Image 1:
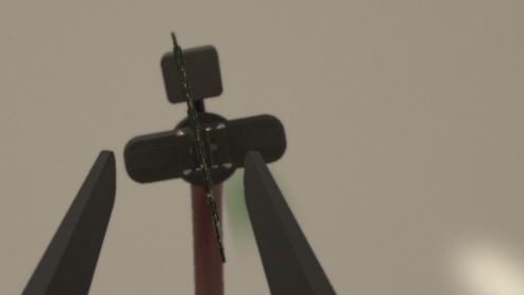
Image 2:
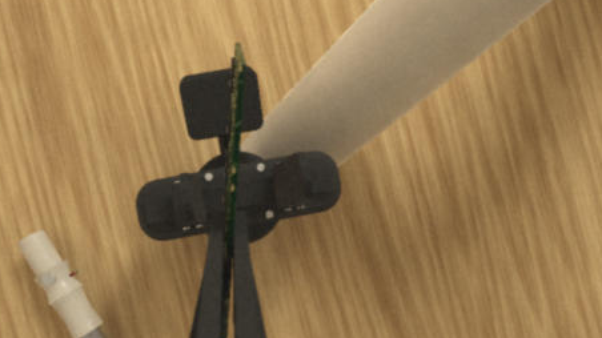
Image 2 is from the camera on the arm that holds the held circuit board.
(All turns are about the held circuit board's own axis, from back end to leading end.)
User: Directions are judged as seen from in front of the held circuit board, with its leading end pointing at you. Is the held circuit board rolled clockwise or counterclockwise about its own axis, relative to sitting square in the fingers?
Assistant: counterclockwise
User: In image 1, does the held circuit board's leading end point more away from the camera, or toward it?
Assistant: toward
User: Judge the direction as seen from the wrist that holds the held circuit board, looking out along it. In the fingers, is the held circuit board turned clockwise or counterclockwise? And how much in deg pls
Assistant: clockwise, 3°
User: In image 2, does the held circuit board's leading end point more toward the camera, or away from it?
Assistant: away
